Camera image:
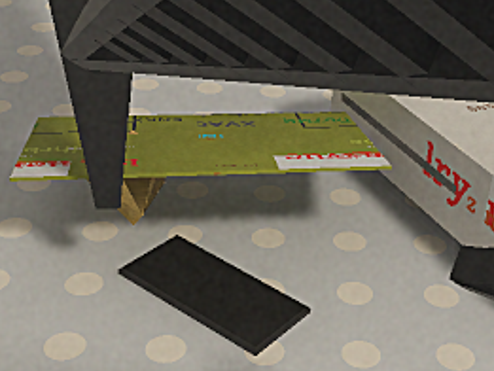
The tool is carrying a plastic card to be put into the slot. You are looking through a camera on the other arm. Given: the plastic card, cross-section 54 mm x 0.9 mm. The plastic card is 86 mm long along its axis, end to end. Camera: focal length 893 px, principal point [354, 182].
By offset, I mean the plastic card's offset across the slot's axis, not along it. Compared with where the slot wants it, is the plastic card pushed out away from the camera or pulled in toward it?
Pulled in
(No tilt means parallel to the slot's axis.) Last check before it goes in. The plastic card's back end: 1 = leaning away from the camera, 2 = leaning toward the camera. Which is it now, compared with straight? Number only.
1
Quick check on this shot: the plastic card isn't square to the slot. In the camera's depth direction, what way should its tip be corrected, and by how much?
Away from the camera, 17°
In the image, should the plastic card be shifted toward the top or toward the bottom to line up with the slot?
Toward the bottom
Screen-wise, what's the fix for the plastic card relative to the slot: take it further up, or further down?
Take it further down on the screen.
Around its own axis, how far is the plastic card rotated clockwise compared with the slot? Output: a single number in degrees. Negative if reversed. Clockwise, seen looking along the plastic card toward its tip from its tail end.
-14
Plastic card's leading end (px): [366, 137]
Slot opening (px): [394, 139]
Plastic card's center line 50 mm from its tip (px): [174, 142]
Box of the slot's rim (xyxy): [341, 92, 456, 194]
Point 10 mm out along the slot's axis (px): [363, 146]
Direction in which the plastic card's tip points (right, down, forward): [0.98, -0.03, 0.21]
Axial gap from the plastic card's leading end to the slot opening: 9.2 mm
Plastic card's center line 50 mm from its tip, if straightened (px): [190, 176]
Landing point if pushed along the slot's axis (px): [395, 131]
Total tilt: 20°
